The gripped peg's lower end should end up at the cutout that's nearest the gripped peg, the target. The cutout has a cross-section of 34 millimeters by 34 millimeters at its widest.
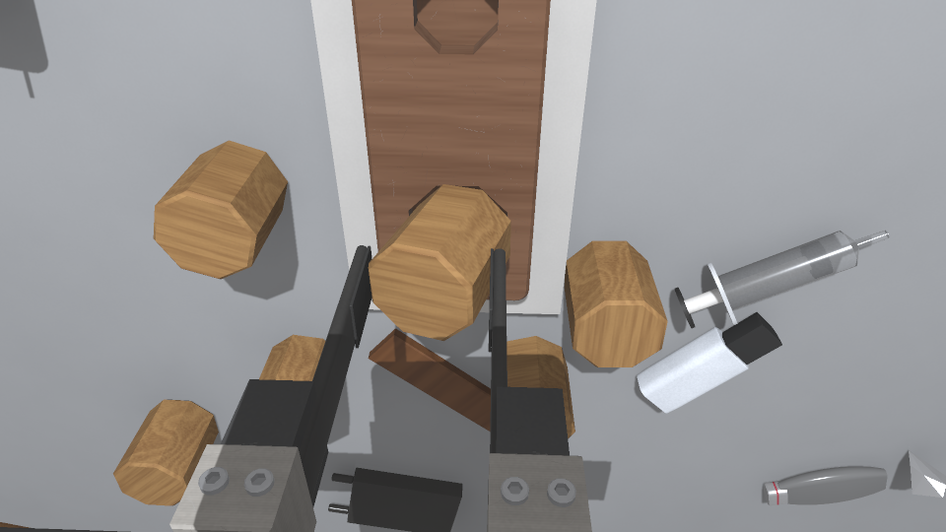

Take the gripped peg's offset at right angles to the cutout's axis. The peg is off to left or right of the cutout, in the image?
Right
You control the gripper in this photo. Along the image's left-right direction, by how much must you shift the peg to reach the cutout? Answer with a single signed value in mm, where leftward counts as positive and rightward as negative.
+2.4 mm
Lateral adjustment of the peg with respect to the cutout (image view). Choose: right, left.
Left
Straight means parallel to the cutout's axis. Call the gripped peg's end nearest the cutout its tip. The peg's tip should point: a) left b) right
a
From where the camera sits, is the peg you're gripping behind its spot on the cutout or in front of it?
In front
